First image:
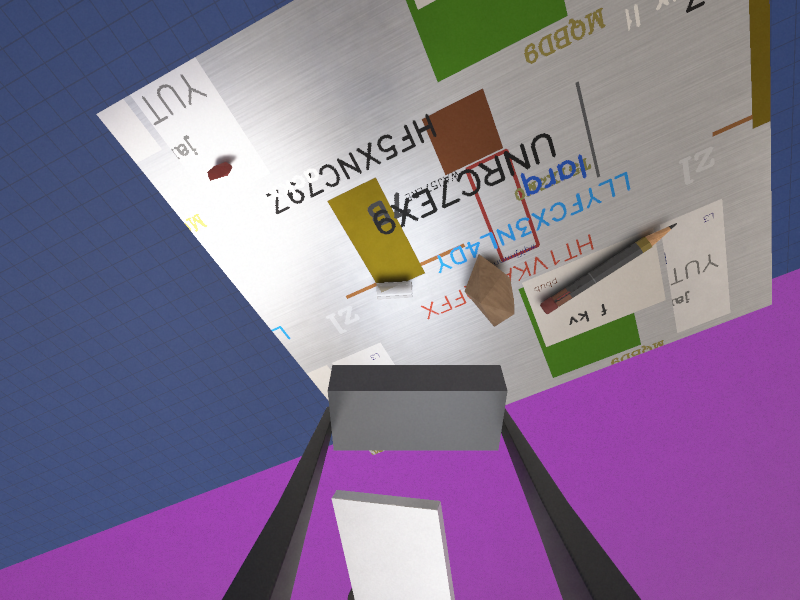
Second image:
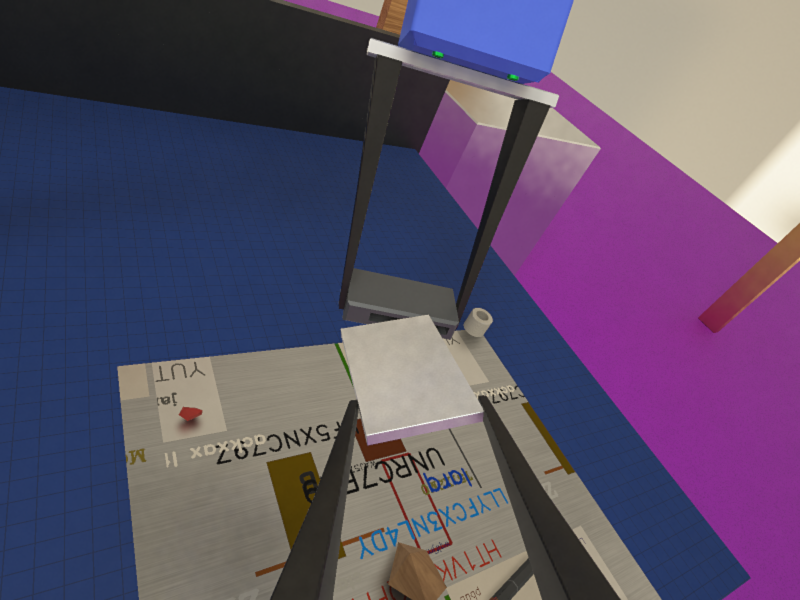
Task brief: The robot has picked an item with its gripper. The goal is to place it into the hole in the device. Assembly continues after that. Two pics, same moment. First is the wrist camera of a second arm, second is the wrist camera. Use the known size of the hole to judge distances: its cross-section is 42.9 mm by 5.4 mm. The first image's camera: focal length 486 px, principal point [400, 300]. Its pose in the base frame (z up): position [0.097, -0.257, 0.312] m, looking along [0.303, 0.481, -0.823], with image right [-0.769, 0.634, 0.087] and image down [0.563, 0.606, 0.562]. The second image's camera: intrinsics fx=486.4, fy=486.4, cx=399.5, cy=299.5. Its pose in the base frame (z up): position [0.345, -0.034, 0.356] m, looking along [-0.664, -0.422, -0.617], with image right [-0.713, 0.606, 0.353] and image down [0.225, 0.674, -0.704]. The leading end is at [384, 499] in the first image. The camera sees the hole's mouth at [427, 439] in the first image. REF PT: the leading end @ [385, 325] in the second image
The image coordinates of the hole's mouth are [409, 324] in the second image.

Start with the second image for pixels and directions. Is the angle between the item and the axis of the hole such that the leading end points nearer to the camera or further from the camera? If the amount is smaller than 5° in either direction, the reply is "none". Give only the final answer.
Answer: further

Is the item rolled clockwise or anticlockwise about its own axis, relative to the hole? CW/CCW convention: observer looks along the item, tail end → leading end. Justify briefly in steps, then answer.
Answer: Across its leading end, its midline runs from [341, 333] to [428, 318]
Matched to the hole, that would run from [341, 321] to [426, 329]
So it's rolled about 17° anticlockwise
Answer: anticlockwise

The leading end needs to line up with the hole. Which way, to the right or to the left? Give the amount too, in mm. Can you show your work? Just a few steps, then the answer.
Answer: Leading end at [385, 325], hole at [409, 324]
Gap along the axis ≈ 18.6 mm
Pushed straight in, it lands at [385, 300]
Its miss has a component of 23.1 px to the left
Scale that way ≈ 1.95 px/mm
Offset = 23.1 / 1.95 = 11.8 mm
Answer: right, 11.8 mm

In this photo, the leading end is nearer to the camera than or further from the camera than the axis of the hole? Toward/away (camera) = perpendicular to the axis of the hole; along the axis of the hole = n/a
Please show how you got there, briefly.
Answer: The second image: leading end at [385, 325], hole at [409, 324]
The first image: leading end at [384, 499], hole at [427, 439]
Let g be the gap along the axis, d the offset away from the second image's camera, and s the offset to the right in the second image
s ≈ -11.9 mm
In the second image it looks 0.0 mm out along the axis: 0.67 g + 0.74 d + 0.03 s = 0.0
In the first image it looks 22.4 mm out along the axis: 0.68 g - 0.72 d + 0.16 s = 22.4
Solving: g = 18.5 mm, d = -16.3 mm
Answer: nearer

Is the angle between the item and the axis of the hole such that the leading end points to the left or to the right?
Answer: left

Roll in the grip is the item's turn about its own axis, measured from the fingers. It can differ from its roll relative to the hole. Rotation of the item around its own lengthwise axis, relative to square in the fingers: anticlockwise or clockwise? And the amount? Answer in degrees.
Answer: anticlockwise, 1°
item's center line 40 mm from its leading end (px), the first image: [399, 580]
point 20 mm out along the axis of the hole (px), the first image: [425, 474]
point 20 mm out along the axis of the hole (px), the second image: [411, 351]
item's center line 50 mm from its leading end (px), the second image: [411, 391]
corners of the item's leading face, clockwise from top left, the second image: [340, 328], [428, 314], [428, 323], [341, 337]
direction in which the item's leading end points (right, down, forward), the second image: [-0.23, -0.46, 0.86]
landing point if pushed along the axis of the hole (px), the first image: [383, 465]

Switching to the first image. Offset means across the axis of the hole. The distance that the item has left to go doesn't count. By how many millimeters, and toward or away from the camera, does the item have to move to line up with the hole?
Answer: 12.4 mm away from the camera.

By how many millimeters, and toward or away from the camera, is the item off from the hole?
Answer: 12.4 mm toward the camera.
